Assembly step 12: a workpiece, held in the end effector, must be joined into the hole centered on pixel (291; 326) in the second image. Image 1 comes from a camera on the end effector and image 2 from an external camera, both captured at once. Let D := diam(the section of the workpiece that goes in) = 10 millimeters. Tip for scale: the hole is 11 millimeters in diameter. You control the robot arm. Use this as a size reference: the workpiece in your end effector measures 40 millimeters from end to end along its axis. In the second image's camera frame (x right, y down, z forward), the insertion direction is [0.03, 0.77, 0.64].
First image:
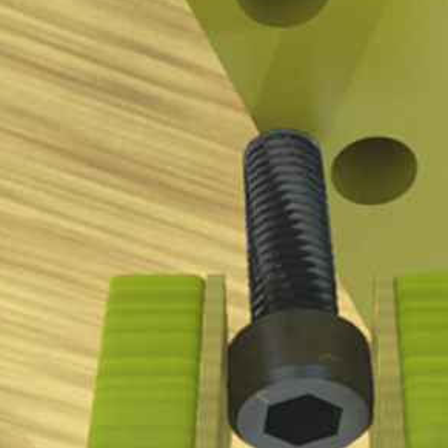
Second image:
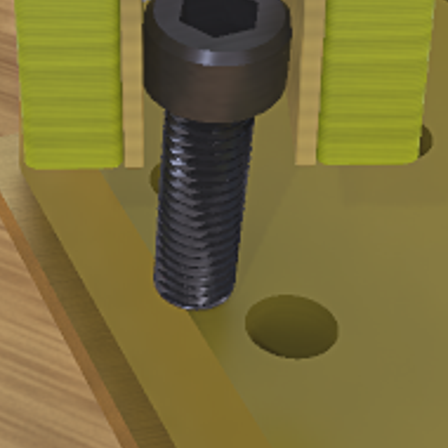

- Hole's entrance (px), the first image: [374, 171]
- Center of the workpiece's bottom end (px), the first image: [282, 157]
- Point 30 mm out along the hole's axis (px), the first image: [401, 342]
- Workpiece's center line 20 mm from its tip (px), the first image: [291, 276]
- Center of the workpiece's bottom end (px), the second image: [193, 282]
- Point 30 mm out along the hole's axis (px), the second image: [321, 122]
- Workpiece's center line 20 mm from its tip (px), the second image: [205, 158]
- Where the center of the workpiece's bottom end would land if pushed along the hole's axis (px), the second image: [192, 296]
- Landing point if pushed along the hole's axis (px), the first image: [281, 146]

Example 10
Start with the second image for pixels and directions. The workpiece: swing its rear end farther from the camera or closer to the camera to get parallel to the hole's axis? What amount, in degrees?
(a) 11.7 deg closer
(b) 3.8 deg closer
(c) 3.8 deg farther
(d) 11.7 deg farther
c

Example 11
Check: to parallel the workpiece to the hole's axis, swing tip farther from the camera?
No

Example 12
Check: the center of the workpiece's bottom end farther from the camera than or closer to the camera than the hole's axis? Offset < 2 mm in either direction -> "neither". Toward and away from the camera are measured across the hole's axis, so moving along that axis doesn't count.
Farther

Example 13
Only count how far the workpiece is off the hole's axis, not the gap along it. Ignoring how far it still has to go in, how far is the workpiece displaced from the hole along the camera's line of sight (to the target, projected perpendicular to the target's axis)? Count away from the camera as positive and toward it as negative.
+3.1 mm

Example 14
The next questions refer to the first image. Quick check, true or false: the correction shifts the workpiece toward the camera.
False
